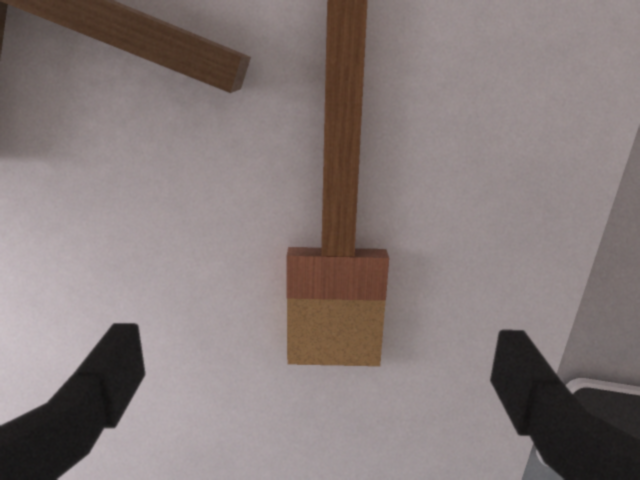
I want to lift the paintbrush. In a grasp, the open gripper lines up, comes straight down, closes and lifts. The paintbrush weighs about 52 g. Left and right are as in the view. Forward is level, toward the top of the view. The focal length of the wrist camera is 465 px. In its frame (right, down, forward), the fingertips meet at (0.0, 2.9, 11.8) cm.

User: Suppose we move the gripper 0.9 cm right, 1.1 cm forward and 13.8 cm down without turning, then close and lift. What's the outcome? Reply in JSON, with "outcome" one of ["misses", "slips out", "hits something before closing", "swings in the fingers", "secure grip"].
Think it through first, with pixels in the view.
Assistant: Open fingertips: (252, 177) and (423, 180)
Their height above the table: 0.7 cm
Way in: clear.
The fingers overlap it by 0.5 cm from their tips.
Width at the pads: 1.7 cm
Once gripped, the pads press on it head-on.
Weight: about 52 g
Center of mass: (337, 245), 3.8 cm horizontally from the middle of where it's gripped
The pads can hold that.
Answer: {"outcome": "secure grip"}

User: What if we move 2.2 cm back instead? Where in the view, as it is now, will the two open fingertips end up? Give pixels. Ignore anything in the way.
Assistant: (154, 419) and (482, 425)

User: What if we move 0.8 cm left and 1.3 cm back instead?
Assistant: (121, 390) and (458, 396)
